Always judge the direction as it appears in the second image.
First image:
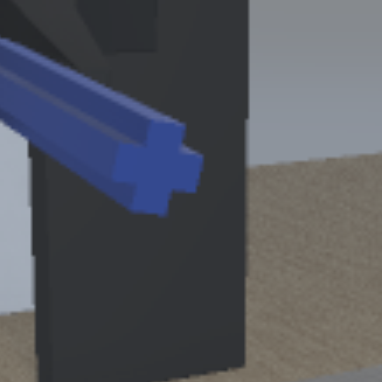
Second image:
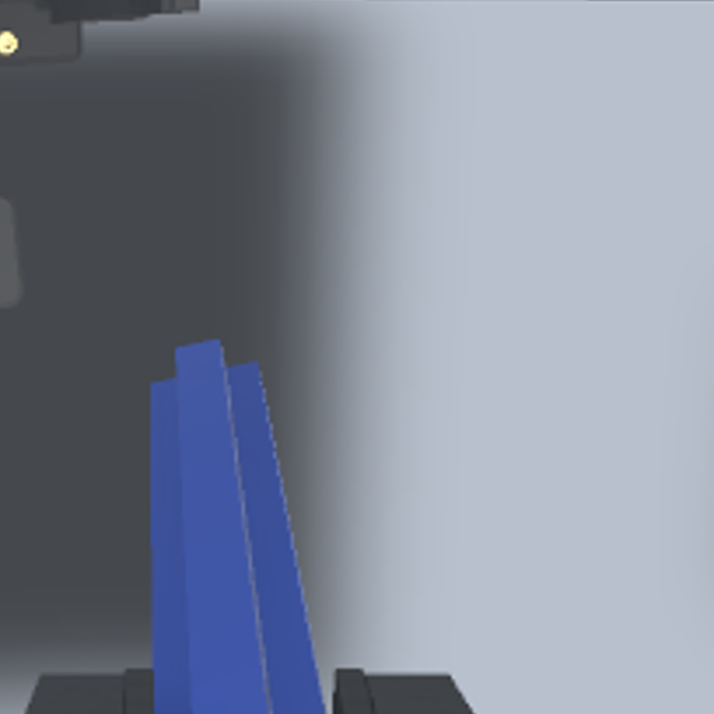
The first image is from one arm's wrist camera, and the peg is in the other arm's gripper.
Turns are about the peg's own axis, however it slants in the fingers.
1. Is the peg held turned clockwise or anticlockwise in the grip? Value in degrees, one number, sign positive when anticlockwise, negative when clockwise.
13
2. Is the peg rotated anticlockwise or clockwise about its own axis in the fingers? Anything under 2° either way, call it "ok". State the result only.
Anticlockwise
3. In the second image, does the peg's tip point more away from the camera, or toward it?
Away
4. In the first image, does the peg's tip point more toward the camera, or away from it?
Toward
